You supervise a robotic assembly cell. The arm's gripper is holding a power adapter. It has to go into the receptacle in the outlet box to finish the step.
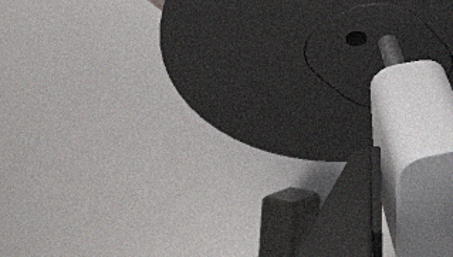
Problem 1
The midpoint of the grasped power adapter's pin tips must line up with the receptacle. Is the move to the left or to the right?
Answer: Left
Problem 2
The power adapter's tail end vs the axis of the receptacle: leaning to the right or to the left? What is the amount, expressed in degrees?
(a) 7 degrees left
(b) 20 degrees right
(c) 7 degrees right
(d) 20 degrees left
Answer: c
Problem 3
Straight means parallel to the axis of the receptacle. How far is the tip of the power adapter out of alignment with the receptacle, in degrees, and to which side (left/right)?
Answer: 7 degrees, left
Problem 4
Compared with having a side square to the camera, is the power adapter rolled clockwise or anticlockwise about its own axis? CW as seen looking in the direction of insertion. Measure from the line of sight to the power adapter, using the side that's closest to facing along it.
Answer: Clockwise
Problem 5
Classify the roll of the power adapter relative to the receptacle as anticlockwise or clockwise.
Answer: Clockwise
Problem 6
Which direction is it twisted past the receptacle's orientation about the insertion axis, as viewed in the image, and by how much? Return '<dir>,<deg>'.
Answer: clockwise,34
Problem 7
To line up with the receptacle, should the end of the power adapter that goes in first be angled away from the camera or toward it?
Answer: toward
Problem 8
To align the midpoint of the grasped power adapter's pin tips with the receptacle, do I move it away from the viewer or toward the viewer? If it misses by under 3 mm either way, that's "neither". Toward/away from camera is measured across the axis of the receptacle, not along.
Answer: neither
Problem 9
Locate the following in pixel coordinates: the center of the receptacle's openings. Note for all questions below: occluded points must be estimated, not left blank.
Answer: [380, 60]
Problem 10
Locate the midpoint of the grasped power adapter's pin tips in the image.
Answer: [388, 71]
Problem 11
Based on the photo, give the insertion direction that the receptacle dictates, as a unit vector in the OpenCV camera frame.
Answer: [-0.08, -0.73, 0.68]
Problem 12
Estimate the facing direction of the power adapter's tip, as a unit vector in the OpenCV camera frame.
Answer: [-0.19, -0.66, 0.73]
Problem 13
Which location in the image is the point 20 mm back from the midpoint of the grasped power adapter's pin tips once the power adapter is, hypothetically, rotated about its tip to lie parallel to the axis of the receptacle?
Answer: [397, 141]
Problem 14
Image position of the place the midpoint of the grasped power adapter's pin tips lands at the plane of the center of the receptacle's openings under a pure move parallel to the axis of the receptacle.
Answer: [387, 66]
